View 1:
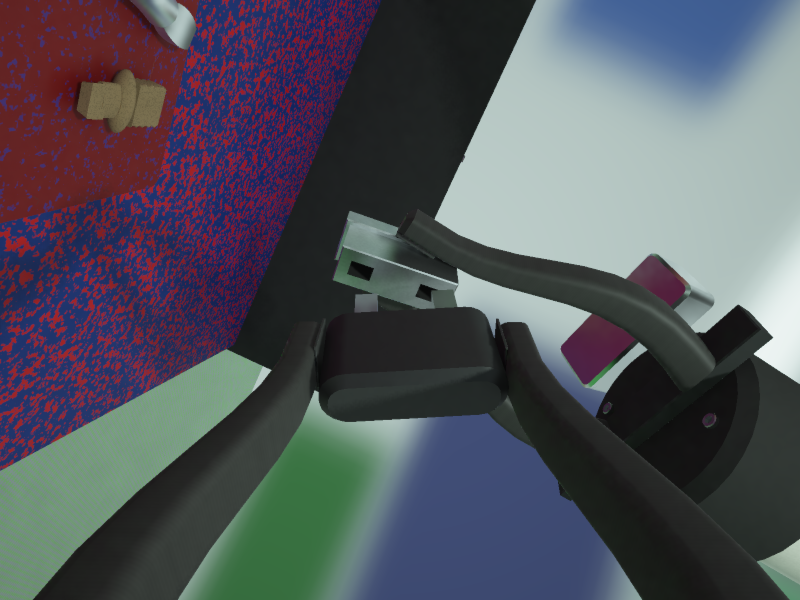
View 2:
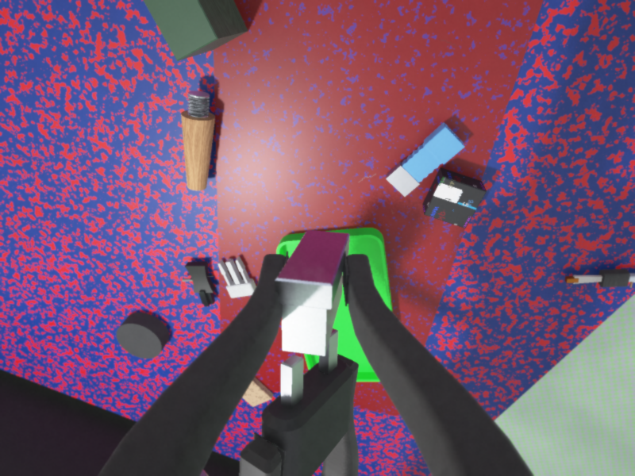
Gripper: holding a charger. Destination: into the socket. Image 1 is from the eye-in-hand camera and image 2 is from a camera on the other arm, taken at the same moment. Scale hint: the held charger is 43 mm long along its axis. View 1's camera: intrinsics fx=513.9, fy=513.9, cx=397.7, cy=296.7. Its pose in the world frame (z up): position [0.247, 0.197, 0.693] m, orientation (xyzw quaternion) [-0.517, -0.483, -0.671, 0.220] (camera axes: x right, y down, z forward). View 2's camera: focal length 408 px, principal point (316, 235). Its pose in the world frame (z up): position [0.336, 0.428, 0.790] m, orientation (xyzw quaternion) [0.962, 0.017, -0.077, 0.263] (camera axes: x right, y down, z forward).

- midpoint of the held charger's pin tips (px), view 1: (404, 296)
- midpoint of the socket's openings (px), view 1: (394, 282)
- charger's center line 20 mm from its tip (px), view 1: (408, 338)
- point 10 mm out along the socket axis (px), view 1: (393, 299)
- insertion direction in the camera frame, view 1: [0.05, -0.50, 0.86]
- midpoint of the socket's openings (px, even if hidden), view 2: (315, 319)
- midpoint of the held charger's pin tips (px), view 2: (312, 344)
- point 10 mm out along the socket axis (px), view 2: (315, 345)
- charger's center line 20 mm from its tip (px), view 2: (310, 397)
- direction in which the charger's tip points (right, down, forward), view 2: [0.03, -0.96, -0.26]
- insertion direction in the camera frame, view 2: [0.02, -0.93, -0.35]
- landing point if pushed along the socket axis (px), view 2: (312, 325)
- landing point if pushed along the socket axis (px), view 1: (405, 284)

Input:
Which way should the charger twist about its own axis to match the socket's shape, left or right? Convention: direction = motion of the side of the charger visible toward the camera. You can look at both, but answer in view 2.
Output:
right

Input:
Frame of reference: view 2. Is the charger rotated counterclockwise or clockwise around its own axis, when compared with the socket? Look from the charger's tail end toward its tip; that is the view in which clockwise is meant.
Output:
counterclockwise

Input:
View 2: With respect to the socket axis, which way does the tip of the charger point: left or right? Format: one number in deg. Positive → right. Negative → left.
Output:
0

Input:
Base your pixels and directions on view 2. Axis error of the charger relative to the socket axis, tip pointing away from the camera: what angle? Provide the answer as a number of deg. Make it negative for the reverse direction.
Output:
+6

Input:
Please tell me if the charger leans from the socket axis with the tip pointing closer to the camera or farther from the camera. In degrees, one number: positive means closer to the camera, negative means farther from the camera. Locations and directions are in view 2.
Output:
-6

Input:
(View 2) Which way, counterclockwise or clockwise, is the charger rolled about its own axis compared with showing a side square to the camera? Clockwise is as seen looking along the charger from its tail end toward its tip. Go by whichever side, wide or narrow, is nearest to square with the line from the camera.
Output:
counterclockwise

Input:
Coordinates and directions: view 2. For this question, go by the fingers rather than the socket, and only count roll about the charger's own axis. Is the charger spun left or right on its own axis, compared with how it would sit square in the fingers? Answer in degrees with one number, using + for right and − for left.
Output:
-1

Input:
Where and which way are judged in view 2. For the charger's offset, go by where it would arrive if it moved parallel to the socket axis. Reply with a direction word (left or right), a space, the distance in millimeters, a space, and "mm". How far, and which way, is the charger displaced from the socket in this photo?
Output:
left 1.1 mm

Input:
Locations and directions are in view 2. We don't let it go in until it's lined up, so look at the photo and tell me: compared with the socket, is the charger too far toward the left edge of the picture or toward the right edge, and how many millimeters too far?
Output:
Toward the left edge, 1.1 mm

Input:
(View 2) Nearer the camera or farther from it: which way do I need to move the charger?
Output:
Farther from it.

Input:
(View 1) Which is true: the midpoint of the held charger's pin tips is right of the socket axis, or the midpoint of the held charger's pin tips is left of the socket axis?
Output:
right

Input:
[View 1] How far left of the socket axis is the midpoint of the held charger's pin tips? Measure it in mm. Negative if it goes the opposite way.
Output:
-3.2
